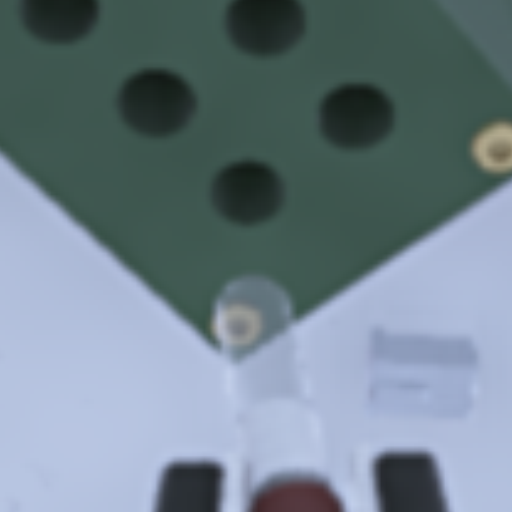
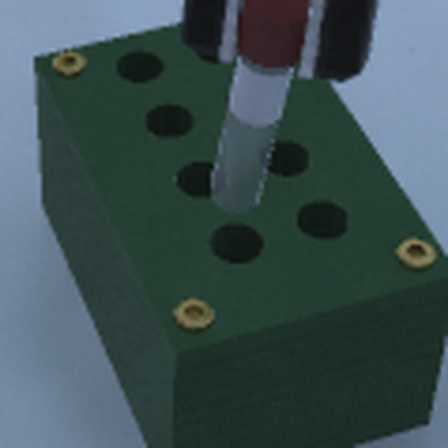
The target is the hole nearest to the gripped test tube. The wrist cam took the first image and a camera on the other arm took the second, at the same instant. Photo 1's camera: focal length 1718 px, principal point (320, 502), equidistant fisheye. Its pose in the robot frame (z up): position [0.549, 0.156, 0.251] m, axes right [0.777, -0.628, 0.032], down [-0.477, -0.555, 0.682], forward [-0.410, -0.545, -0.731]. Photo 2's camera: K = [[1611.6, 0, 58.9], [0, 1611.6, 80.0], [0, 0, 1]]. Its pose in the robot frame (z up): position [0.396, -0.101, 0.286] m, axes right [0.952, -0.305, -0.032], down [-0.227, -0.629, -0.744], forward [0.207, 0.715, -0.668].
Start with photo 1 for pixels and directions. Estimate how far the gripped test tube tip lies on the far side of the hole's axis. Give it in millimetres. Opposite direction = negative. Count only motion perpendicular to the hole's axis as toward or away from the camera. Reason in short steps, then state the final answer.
Photo 1: tip at (251, 304), hole at (248, 193)
Photo 2: tip at (234, 196), hole at (236, 243)
Let g be the gap along the axis, d the offset away from photo 1's camera, and s the offset to the right in photo 1
s ≈ 0.4 mm
In photo 1 it looks 12.5 mm out along the axis: 0.54 g + 0.84 d = 12.5
In photo 2 it looks 7.6 mm out along the axis: 0.67 g - 0.71 d - 0.2 s = 7.6
Solving: g = 16.2 mm, d = 4.5 mm
Answer: +4.5

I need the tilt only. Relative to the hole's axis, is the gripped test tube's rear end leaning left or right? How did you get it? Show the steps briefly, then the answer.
Tip at (251, 304)
30 mm back along its center line: (288, 483)
If it were straight, that would be at (251, 482)
The difference has a component of 37.1 px right
At about 9.97 px/mm, that's 37.1 / 9.97 = 3.7 mm
Its rear end leans asin(3.7 / 30) = 7° that way, so its tip points left
Answer: Right

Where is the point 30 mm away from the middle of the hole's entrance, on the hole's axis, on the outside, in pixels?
(247, 347)

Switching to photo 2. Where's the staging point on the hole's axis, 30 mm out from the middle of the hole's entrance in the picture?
(244, 117)

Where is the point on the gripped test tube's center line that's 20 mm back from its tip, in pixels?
(253, 113)

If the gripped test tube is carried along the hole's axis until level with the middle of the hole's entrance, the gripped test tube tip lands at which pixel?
(230, 262)

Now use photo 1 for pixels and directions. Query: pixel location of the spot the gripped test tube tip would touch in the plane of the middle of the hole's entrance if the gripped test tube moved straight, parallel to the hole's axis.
(250, 224)

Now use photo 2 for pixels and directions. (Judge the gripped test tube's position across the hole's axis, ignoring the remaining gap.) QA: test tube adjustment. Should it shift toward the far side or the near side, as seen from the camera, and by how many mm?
Far side, 4.4 mm
